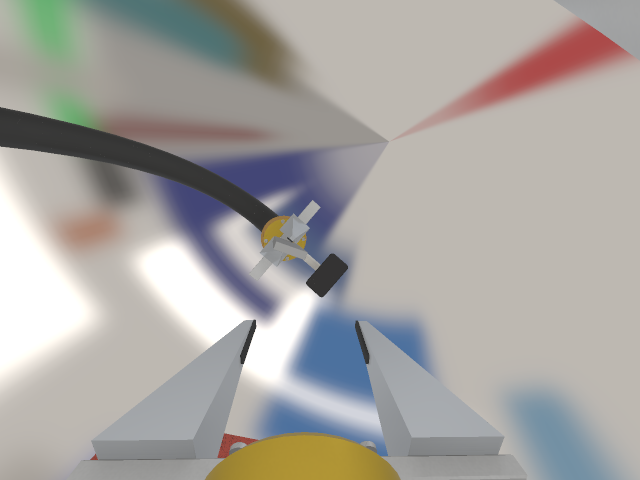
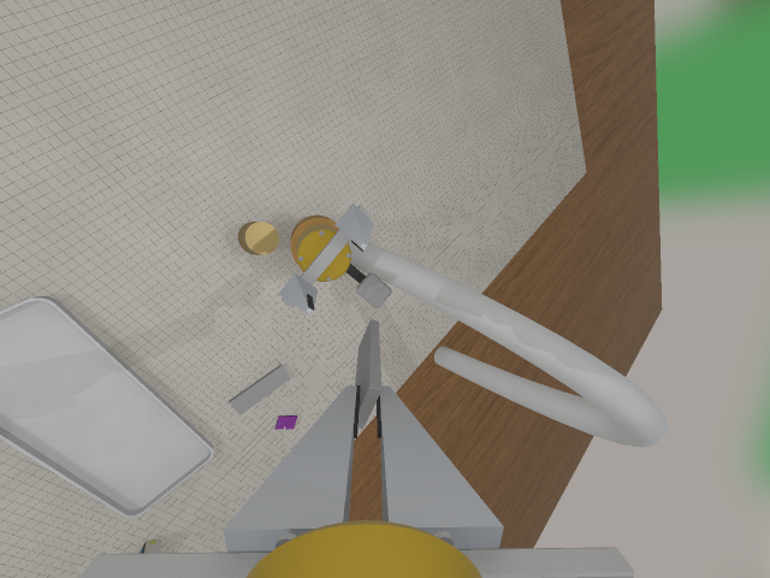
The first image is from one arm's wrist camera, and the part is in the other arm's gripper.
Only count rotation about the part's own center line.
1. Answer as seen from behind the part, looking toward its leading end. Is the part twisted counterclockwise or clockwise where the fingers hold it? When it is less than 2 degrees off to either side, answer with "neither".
clockwise

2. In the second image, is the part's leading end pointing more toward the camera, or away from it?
away

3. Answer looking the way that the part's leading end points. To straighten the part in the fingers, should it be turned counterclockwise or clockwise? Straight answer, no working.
counterclockwise
